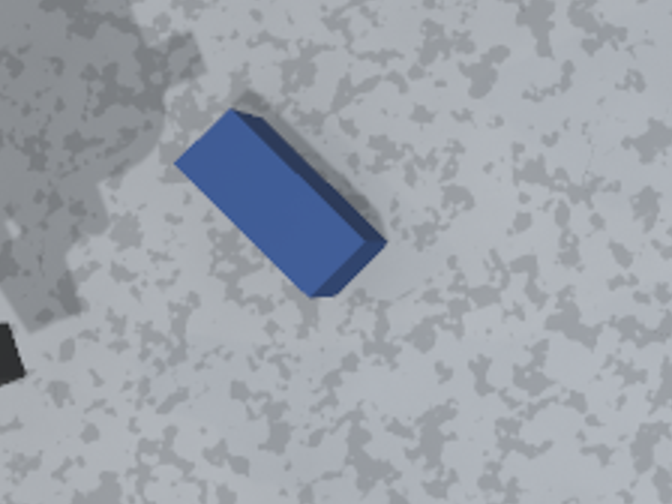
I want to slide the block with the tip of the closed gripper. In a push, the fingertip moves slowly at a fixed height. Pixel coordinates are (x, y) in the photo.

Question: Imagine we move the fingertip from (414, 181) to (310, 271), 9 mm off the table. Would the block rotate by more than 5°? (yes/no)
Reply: yes
